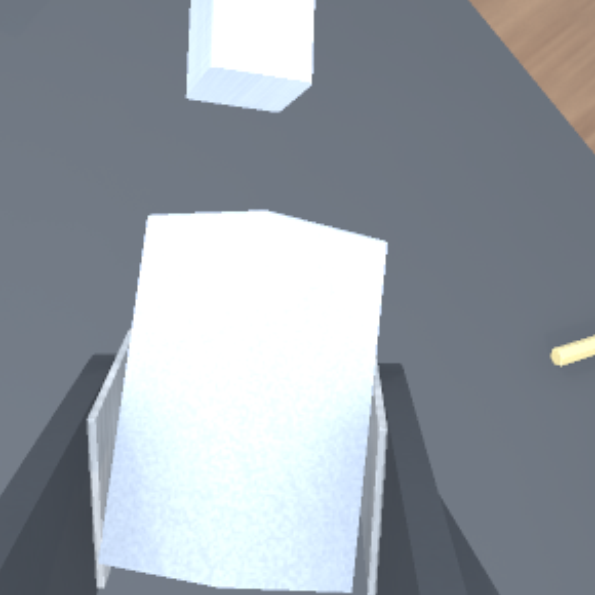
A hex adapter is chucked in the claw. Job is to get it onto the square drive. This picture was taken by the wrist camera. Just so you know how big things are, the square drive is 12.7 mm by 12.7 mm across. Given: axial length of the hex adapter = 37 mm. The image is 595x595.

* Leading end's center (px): [269, 242]
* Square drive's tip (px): [247, 90]
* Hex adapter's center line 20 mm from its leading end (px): [248, 416]
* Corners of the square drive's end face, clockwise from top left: [211, 66], [314, 82], [278, 112], [184, 98]
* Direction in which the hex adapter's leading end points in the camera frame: [0.11, -0.98, 0.16]
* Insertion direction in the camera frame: [0.03, -0.99, 0.11]
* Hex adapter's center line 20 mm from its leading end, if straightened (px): [263, 417]
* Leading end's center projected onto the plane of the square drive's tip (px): [275, 76]

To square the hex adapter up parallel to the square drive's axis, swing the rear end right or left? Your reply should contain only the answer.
Right

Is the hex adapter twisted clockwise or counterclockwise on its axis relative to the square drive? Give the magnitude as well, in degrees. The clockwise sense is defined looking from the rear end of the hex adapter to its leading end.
20.6° counterclockwise

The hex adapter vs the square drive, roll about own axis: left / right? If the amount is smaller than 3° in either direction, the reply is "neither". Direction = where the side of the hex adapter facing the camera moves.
Left

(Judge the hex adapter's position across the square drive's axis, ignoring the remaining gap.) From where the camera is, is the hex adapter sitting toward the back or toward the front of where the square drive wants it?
front

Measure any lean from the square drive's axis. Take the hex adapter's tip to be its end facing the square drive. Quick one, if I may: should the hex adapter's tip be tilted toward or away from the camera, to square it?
Toward

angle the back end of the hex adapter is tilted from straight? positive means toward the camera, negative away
+2.6°
